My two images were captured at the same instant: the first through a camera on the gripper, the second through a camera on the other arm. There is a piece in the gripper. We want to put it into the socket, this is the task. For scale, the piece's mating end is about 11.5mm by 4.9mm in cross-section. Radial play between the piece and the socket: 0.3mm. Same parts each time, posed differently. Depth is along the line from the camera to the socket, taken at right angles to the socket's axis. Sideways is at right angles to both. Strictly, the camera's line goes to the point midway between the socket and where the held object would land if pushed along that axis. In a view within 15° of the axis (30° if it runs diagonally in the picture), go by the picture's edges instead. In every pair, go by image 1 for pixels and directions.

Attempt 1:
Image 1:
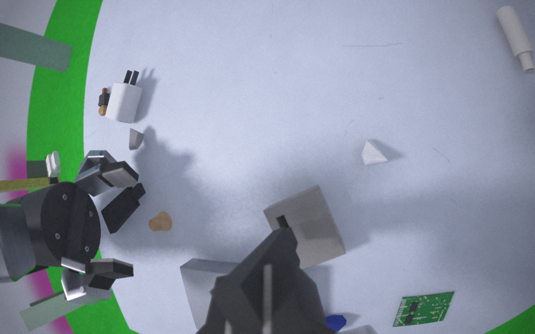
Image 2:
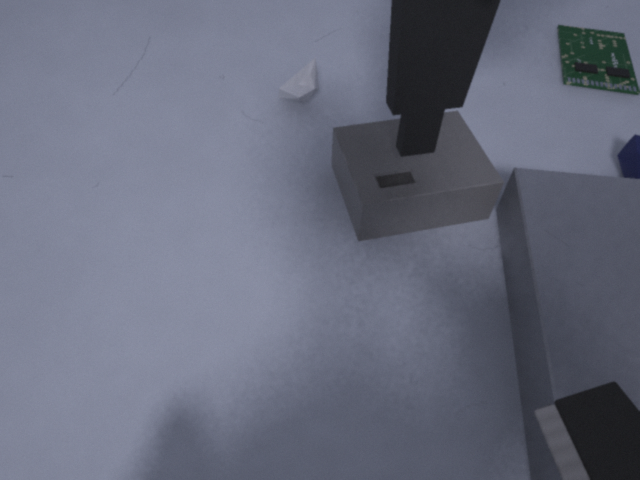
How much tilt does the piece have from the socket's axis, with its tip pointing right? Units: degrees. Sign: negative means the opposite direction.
-2

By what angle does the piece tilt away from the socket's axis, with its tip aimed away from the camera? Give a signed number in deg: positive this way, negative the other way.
1

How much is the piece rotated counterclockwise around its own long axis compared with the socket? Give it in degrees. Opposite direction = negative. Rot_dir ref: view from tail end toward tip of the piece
-1
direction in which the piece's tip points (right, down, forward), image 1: [0.22, -0.02, 0.97]

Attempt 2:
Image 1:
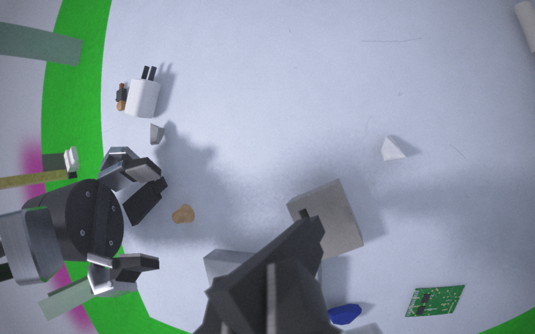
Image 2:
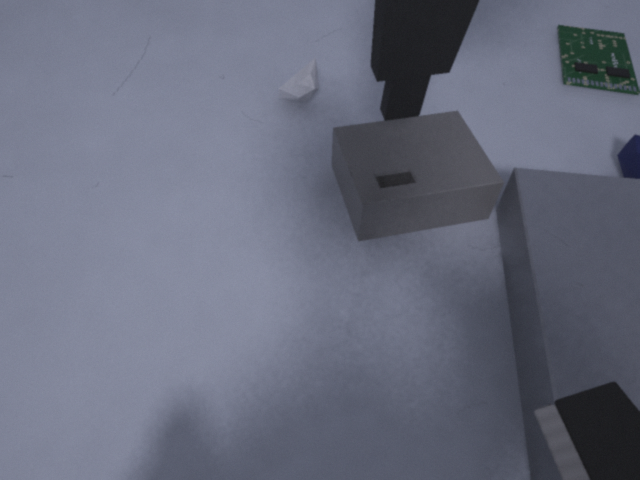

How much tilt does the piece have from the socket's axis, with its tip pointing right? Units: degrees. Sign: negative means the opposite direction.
5

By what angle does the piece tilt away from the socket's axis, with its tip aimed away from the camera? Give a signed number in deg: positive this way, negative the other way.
-5

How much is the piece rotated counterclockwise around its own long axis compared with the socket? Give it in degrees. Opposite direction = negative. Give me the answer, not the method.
0
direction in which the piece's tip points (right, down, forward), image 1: [0.44, -0.14, 0.89]

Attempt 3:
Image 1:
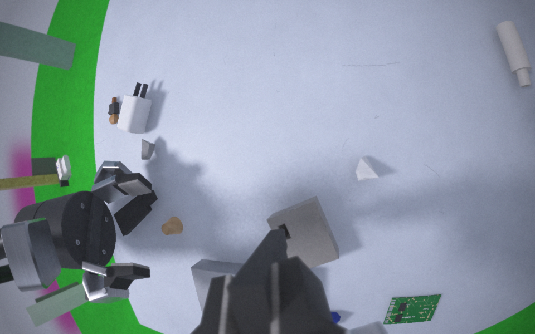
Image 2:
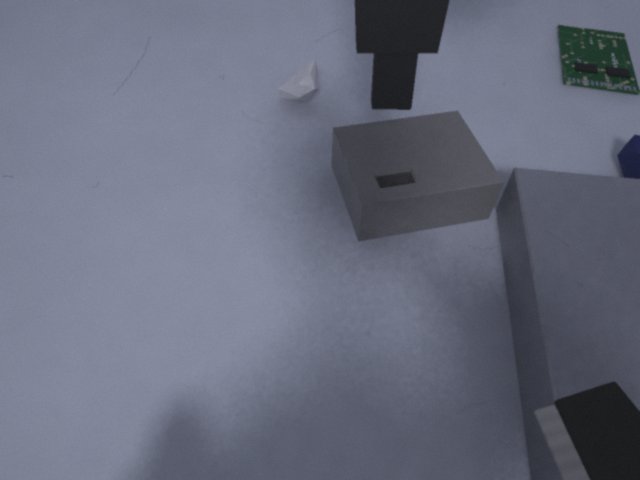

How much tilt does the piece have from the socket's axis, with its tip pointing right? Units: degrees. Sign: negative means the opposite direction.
-6

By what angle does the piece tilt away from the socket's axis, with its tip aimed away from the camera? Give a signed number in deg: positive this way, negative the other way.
7

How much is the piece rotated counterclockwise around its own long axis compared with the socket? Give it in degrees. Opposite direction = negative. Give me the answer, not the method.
-14
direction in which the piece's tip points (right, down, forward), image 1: [0.14, 0.00, 0.99]
